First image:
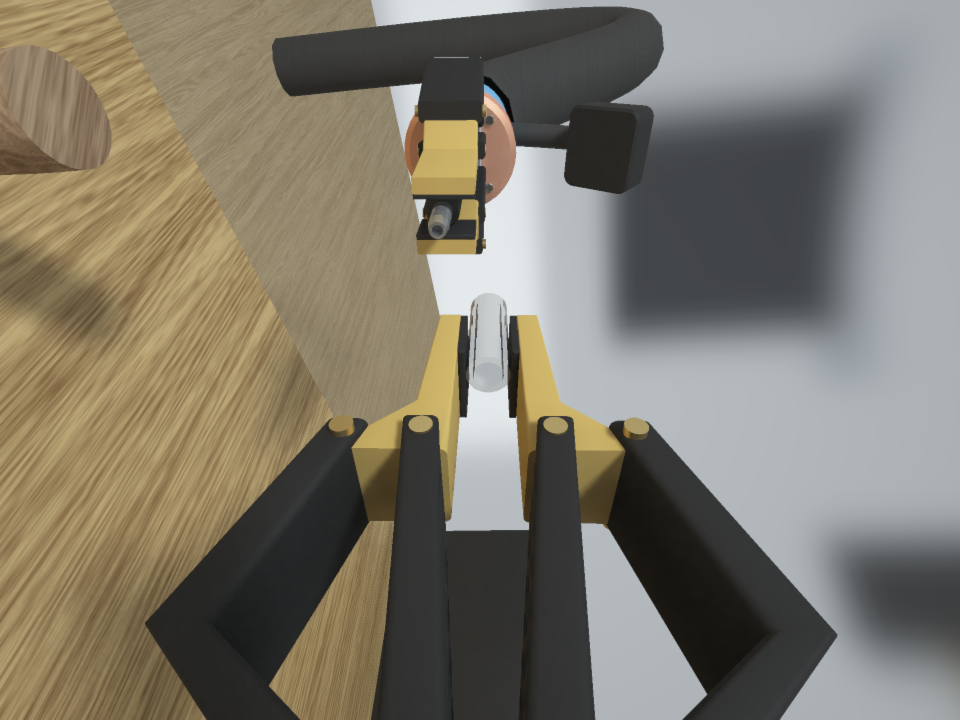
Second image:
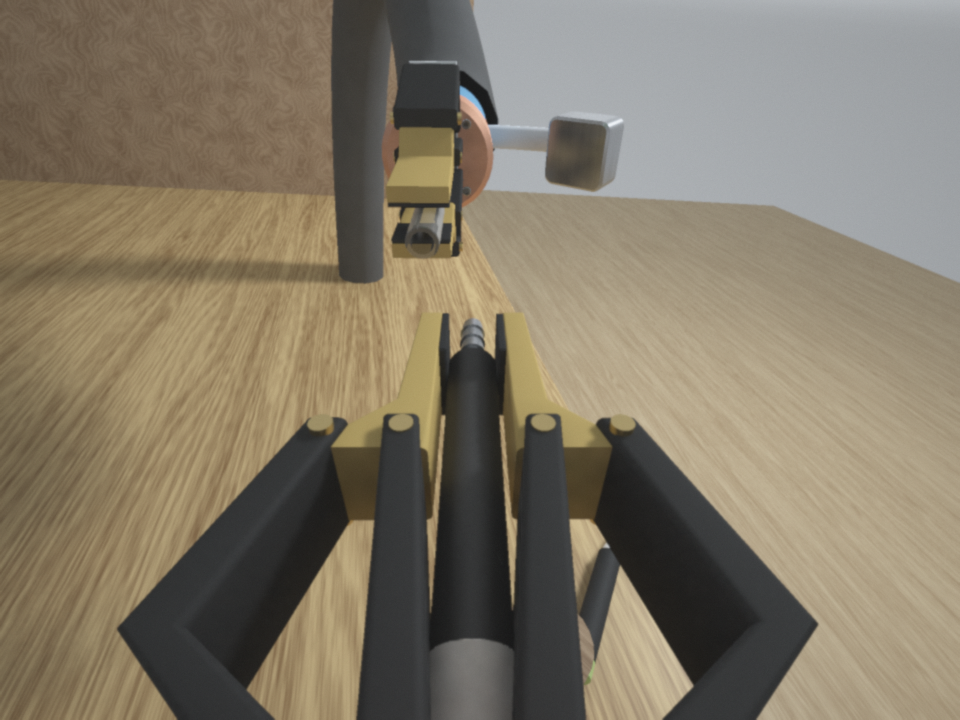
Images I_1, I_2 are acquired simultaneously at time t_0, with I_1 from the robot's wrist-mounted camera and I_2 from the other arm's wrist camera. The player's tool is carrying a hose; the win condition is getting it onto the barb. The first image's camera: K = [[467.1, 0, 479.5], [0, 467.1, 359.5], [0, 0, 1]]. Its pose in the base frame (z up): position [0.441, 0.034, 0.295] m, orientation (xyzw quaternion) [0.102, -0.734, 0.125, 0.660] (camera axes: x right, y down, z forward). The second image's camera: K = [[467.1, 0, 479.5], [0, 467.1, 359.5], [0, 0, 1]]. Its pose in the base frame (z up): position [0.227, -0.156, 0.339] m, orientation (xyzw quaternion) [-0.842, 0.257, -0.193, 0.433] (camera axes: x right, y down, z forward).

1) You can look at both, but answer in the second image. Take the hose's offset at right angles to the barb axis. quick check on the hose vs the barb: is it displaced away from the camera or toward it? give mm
toward the camera, 15 mm

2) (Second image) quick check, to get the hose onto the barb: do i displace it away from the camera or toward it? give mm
away from the camera, 15 mm

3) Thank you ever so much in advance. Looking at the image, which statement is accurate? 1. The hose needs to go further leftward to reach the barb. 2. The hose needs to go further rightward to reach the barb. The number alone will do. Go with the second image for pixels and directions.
2

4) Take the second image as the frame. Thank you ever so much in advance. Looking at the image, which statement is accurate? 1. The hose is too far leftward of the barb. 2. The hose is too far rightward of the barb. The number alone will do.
1
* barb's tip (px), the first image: (437, 230)
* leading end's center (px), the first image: (488, 308)
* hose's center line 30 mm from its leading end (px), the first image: (488, 364)
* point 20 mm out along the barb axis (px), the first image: (431, 253)
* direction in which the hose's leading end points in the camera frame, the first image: [0.02, -0.58, 0.82]
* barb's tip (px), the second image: (472, 326)
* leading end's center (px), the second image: (422, 243)
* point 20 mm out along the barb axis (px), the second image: (472, 296)
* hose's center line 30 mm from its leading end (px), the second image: (429, 213)
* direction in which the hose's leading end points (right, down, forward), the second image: [0.01, 0.58, -0.81]
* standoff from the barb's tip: 24 mm
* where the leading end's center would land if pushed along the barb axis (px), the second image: (414, 274)
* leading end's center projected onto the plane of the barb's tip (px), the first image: (488, 276)
